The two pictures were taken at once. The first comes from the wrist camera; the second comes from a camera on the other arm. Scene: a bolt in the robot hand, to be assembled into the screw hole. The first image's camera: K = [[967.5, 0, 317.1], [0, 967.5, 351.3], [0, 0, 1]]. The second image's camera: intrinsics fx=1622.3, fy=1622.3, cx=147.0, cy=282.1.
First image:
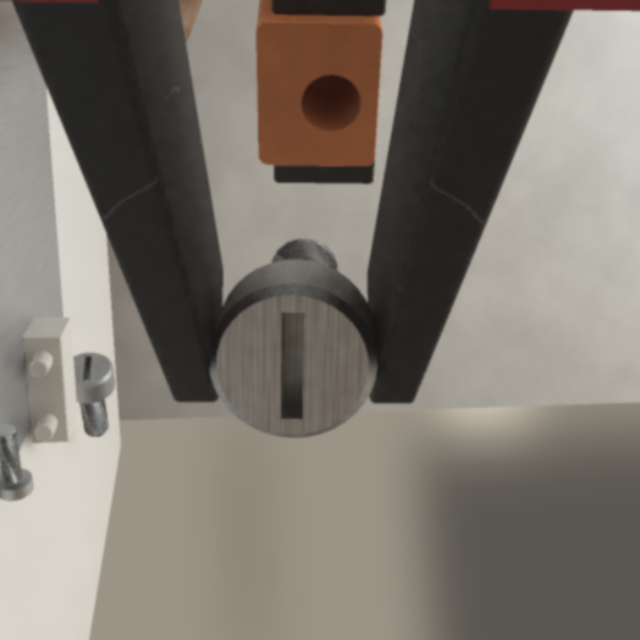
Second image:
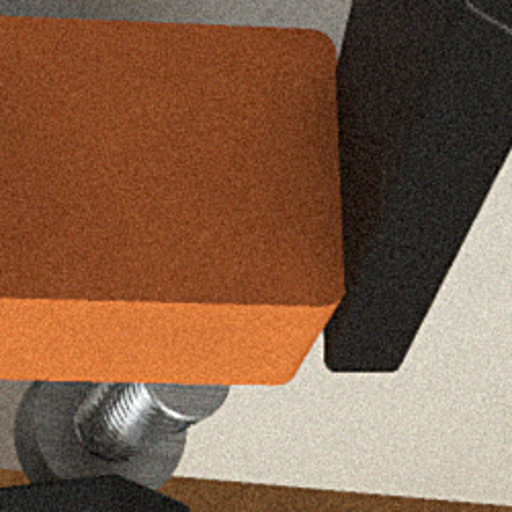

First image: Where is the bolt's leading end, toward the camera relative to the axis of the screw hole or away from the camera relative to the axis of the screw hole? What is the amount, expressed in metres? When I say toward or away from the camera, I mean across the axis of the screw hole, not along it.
Away, 0.0092 m
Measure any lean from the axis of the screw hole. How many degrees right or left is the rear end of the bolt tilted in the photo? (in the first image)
1.7° left.
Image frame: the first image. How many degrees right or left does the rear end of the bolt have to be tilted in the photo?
1.7° right.
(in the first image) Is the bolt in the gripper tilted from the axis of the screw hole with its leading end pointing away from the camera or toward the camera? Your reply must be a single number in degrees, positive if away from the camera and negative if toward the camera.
15.3
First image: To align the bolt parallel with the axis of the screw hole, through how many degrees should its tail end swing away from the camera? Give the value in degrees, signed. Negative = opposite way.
15.3
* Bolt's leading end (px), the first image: [304, 270]
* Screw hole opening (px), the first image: [331, 103]
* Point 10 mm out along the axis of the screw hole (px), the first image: [332, 124]
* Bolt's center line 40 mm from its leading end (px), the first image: [292, 363]
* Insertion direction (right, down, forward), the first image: [-0.01, -0.62, 0.78]
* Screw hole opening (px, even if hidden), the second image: [145, 283]
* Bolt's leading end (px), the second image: [189, 373]
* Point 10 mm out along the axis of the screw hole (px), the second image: [137, 316]
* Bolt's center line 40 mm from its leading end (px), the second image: [89, 436]
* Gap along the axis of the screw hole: 0.0479 m
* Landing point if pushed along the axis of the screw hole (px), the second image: [243, 233]
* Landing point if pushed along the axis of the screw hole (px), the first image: [304, 144]
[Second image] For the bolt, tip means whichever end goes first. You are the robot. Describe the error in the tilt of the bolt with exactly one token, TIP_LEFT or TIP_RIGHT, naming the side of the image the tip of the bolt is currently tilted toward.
TIP_RIGHT
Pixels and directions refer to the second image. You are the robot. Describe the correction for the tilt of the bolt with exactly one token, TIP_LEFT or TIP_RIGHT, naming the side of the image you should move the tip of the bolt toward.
TIP_LEFT
